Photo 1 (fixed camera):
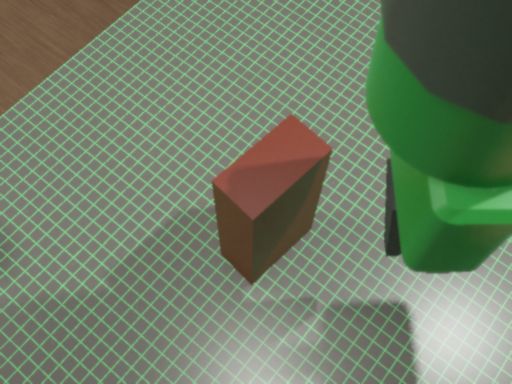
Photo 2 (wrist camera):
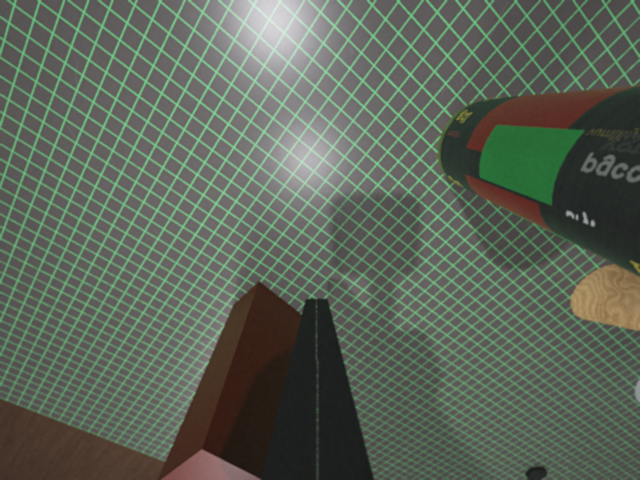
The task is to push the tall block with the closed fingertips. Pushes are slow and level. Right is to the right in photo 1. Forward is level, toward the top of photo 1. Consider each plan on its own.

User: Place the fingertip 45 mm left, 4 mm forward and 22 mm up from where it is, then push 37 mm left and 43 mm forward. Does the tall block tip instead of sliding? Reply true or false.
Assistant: true

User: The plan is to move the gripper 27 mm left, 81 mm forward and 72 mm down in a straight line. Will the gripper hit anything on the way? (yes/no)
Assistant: yes

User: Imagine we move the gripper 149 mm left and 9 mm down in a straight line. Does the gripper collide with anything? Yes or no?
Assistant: Yes
